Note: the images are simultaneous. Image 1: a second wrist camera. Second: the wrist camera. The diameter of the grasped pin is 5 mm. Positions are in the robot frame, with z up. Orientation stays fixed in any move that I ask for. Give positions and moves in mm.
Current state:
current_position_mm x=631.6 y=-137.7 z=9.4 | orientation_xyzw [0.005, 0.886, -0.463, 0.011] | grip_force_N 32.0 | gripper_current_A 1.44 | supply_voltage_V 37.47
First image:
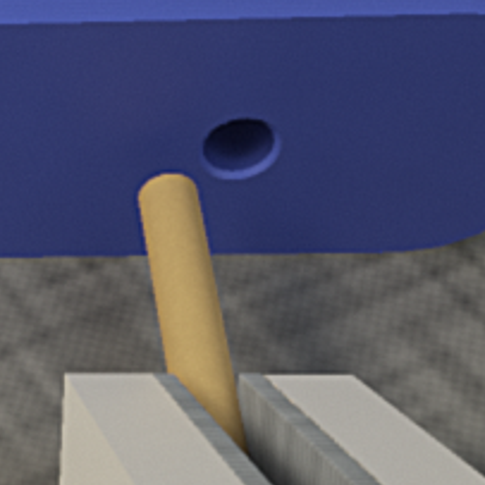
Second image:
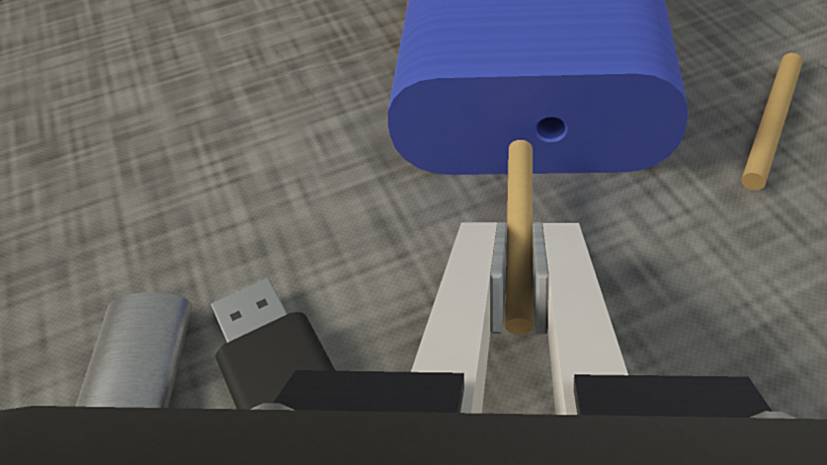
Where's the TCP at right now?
x=631.6 y=-137.7 z=9.4
